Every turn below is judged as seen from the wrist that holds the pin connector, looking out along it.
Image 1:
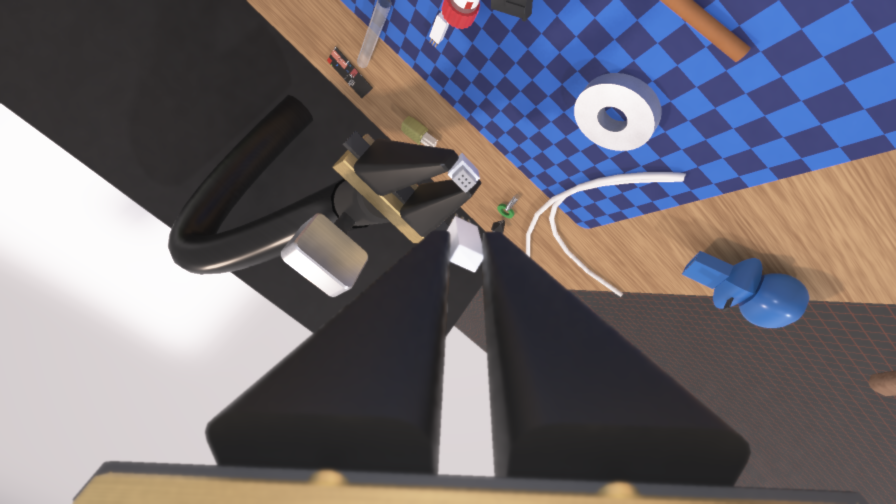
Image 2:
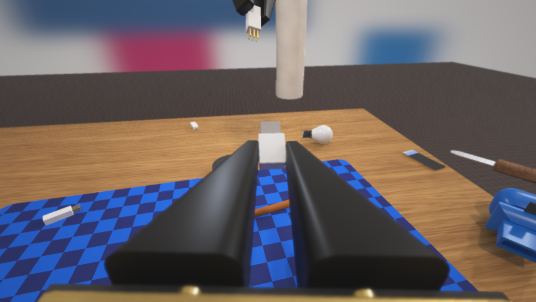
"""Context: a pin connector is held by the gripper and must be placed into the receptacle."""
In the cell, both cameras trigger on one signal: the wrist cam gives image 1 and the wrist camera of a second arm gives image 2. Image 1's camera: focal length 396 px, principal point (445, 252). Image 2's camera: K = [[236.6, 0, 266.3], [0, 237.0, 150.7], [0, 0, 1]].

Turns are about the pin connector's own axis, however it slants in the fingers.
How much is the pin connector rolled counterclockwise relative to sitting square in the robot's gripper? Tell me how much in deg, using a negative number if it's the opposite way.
-27
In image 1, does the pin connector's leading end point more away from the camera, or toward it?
away
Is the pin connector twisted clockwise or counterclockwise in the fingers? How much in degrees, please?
clockwise, 27°
